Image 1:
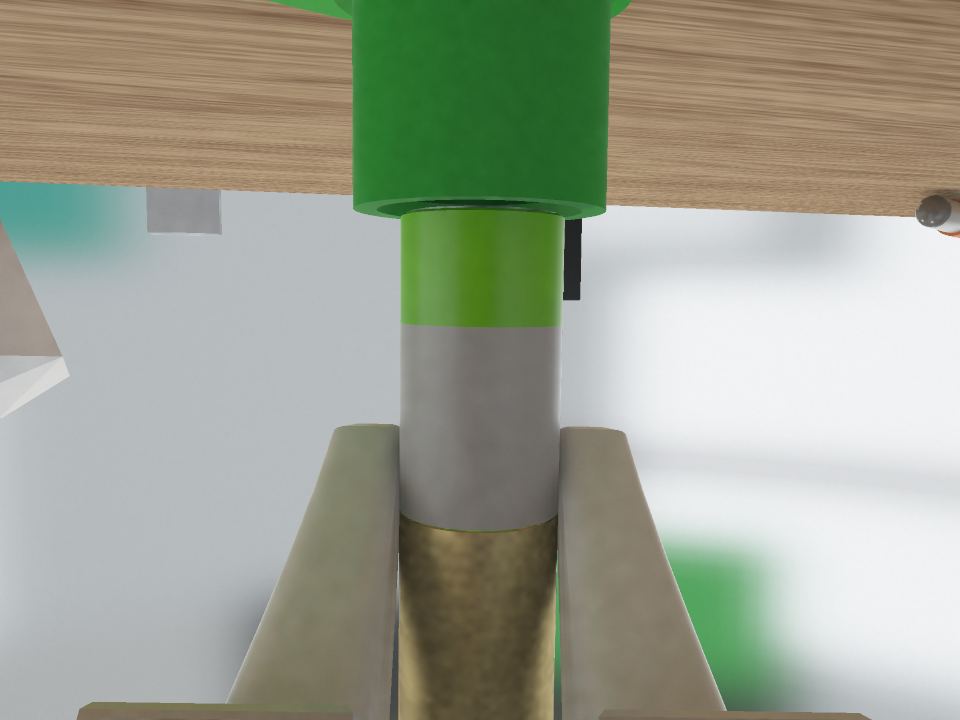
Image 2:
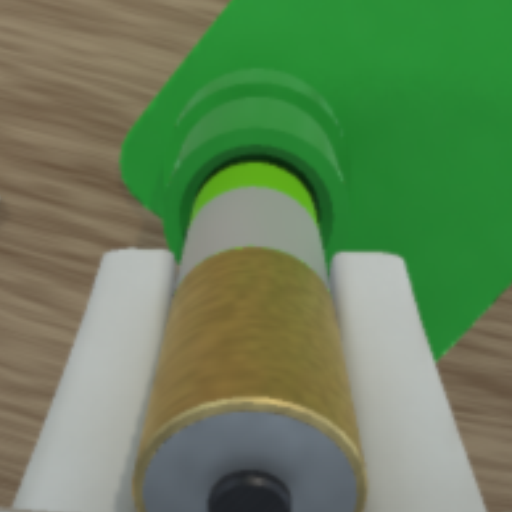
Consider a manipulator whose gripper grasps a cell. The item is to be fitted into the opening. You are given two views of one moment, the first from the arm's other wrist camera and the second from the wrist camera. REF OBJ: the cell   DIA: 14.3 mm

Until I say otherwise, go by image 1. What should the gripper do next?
It's lined up and straight, so push it straight in.
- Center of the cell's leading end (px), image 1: (482, 213)
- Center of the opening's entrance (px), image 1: (479, 211)
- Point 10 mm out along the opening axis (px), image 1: (478, 325)
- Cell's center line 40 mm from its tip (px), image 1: (476, 654)
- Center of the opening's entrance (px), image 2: (256, 219)
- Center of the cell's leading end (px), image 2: (253, 221)
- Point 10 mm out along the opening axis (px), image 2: (255, 251)
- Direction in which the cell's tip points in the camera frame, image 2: [0.01, -0.29, 0.96]
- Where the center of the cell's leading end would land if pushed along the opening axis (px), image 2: (253, 220)
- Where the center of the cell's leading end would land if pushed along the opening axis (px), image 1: (482, 211)
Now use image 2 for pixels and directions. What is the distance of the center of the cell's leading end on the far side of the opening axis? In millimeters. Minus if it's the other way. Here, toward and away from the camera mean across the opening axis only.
0.2
